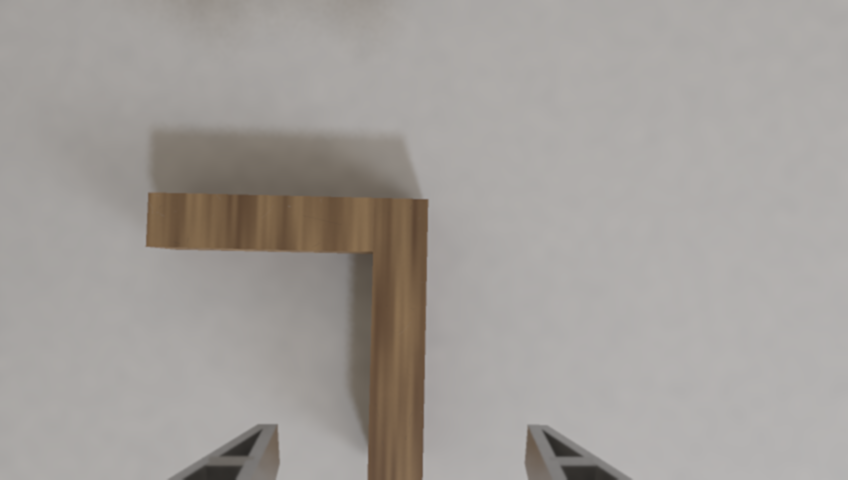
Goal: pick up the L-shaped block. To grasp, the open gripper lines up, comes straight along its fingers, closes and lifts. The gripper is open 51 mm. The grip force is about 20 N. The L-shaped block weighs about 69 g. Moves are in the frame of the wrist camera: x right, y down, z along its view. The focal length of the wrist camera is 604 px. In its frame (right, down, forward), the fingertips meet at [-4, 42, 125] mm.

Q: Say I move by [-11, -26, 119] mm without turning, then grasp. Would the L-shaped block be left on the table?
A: No

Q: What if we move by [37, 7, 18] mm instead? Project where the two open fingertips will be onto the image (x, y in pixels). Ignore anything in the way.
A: [456, 448] and [669, 448]
